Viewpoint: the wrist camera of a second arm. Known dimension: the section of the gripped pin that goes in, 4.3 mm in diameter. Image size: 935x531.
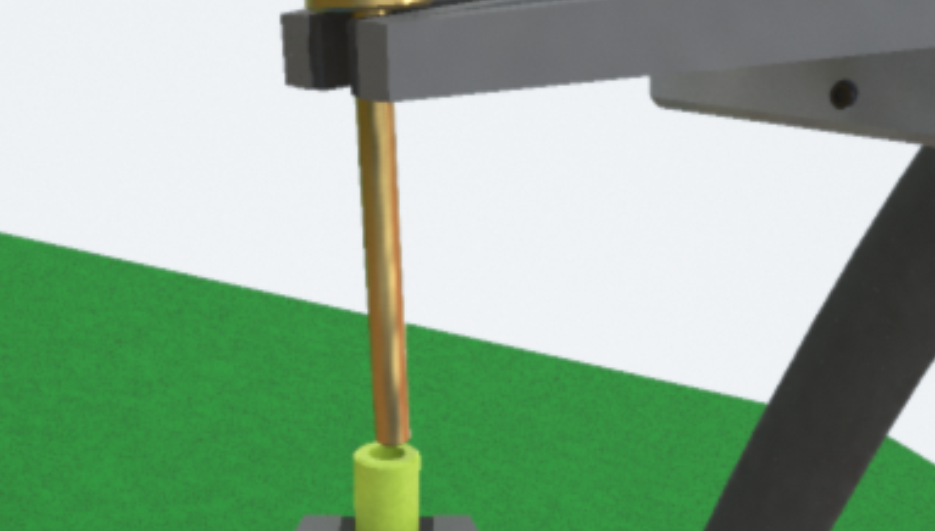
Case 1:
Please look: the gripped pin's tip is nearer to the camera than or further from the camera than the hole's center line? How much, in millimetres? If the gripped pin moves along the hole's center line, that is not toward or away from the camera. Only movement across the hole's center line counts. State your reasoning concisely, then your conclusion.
Tip at (392, 441), hole at (386, 452)
Gap along the axis ≈ 1.8 mm
Pushed straight in, it lands at (392, 455)
Its miss has a component of 2.6 px nearer to the camera
Scale that way ≈ 3.16 px/mm
Offset = 2.6 / 3.16 = 0.8 mm
Answer: 0.8 mm nearer

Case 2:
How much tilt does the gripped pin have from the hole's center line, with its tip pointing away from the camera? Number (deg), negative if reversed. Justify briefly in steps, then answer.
Tip at (392, 441)
30 mm back along its center line: (379, 190)
If it were straight, that would be at (393, 190)
The difference has a component of 0.6 px further from the camera
At about 1.83 px/mm, that's 0.6 / 1.83 = 0.3 mm
Its rear end leans asin(0.3 / 30) = 1° that way, so its tip points nearer to the camera
Answer: -1

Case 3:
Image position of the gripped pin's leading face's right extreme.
(406, 440)

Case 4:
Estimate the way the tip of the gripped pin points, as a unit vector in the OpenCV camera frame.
[0.05, 0.88, 0.47]
